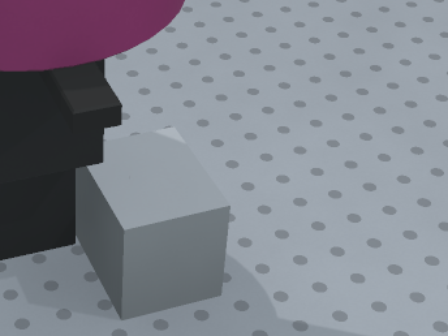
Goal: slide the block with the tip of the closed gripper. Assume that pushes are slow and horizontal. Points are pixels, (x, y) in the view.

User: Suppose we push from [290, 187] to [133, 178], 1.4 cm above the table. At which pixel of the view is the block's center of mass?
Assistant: [148, 221]

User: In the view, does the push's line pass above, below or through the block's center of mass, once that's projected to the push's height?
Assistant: Above it

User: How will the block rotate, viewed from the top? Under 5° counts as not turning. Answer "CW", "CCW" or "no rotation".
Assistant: CCW
